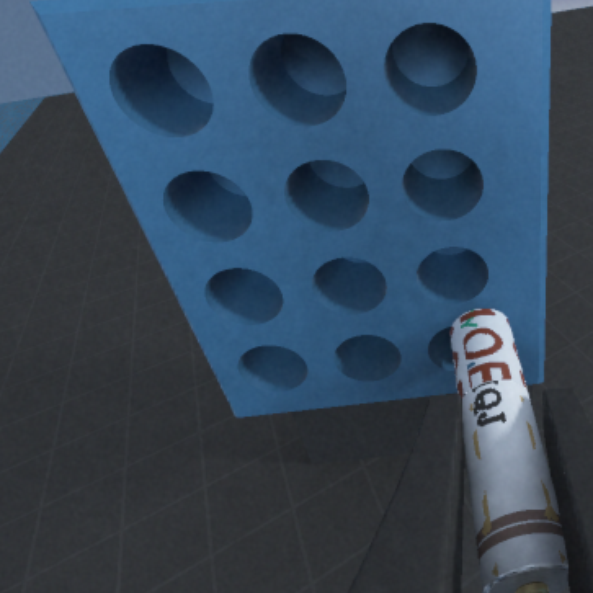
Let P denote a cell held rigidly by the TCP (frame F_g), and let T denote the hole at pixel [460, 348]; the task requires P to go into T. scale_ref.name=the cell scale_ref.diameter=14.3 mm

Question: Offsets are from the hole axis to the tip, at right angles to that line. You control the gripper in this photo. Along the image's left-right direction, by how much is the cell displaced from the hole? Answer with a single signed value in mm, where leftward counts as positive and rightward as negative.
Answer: -5.1 mm

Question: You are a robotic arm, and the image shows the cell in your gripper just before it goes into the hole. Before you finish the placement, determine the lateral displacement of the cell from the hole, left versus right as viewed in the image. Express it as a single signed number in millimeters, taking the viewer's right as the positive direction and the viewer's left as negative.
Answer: +5.1 mm

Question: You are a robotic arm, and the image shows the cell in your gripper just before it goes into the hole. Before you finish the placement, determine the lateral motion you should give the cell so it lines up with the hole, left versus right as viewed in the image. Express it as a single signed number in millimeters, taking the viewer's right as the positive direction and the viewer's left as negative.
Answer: -5.1 mm

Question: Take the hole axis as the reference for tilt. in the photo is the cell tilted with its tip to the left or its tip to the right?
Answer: left

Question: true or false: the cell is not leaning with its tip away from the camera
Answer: true

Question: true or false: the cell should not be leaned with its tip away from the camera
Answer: false

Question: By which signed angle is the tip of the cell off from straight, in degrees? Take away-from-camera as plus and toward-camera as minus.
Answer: -3°

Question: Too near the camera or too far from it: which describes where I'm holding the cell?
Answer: Too near the camera.

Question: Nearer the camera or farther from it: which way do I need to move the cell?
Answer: Farther from it.
